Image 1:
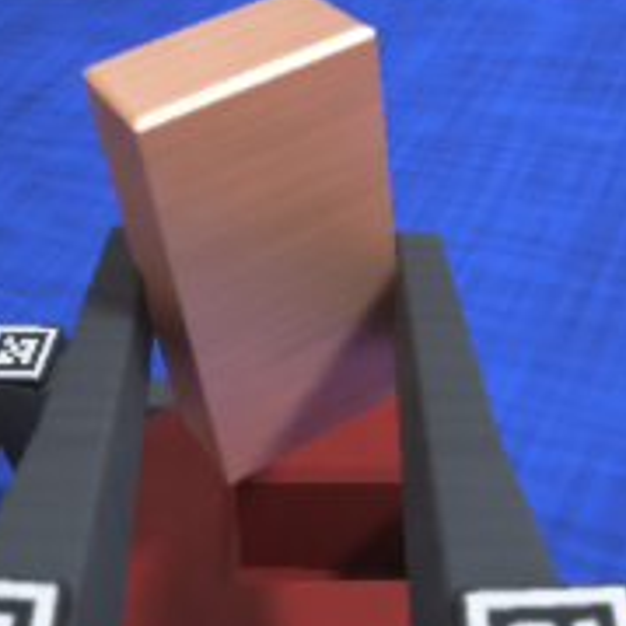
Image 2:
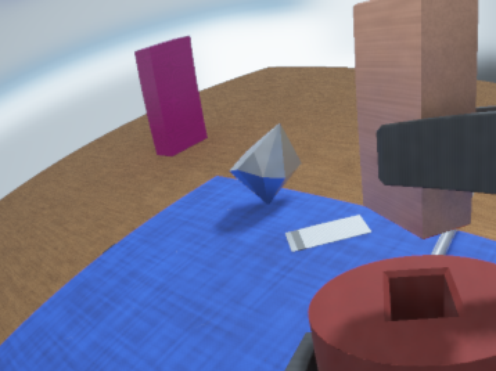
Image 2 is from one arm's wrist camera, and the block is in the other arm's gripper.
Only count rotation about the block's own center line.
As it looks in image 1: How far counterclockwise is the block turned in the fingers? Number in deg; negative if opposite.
31
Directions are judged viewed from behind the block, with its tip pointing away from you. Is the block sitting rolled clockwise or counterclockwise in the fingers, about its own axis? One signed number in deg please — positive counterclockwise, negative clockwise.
31
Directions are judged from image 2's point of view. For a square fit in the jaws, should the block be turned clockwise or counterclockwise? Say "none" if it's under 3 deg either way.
clockwise
